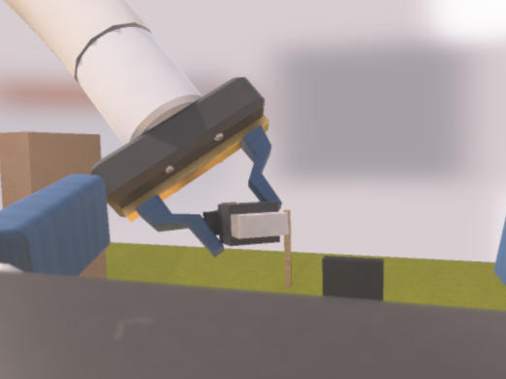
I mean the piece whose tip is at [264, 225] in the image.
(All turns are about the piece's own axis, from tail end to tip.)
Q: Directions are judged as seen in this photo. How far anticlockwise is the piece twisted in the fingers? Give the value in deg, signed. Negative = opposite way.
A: -31.8
